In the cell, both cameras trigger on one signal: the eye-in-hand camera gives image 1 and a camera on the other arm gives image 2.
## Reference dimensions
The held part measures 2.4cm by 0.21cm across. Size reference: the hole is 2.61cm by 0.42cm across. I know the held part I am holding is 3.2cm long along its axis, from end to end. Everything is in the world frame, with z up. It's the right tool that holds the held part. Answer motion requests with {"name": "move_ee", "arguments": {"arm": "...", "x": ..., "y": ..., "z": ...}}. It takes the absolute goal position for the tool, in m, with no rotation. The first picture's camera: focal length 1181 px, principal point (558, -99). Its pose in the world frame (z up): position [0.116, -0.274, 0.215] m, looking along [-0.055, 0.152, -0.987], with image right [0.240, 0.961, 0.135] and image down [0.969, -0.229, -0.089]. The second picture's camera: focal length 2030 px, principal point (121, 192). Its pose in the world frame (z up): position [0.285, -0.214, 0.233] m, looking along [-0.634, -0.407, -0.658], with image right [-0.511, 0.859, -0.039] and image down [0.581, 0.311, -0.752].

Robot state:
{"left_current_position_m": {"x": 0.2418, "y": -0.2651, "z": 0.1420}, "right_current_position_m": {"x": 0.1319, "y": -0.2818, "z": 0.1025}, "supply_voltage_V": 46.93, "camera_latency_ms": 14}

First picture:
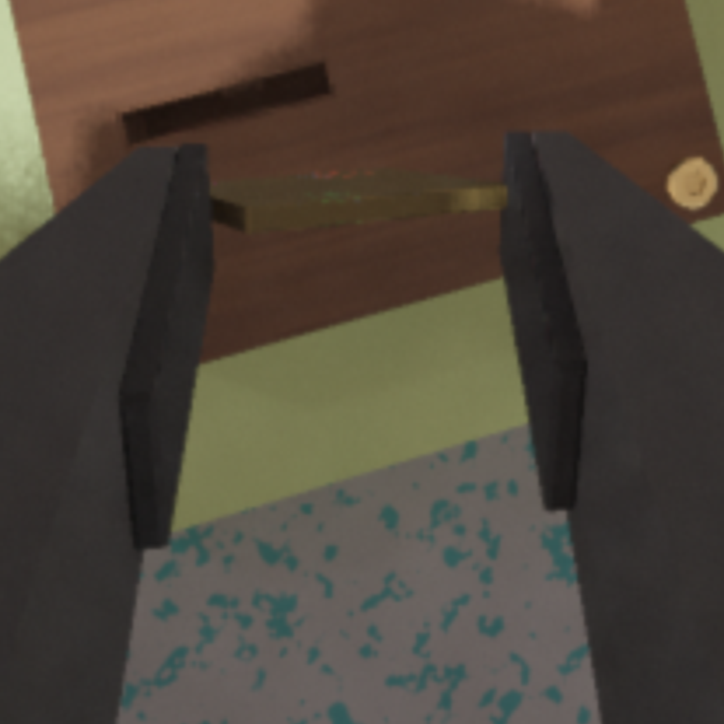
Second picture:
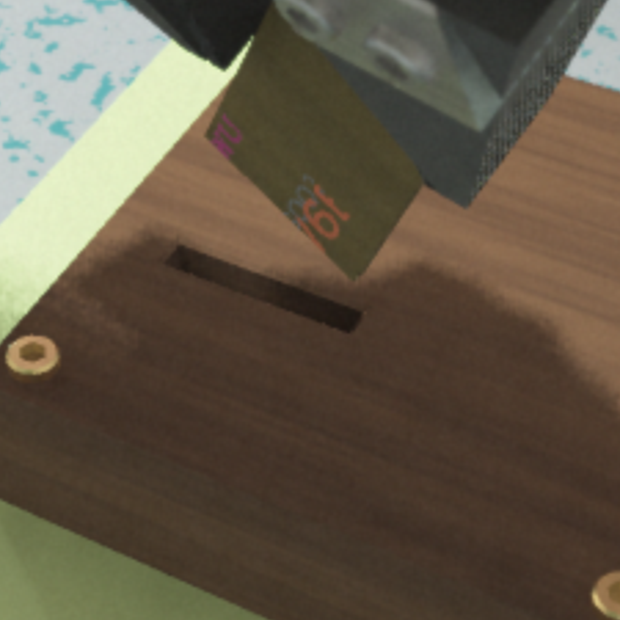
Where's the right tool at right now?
{"x": 0.1319, "y": -0.2818, "z": 0.1025}

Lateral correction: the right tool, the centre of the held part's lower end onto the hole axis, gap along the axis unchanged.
{"name": "move_ee", "arguments": {"arm": "right", "x": 0.1227, "y": -0.2891, "z": 0.1025}}
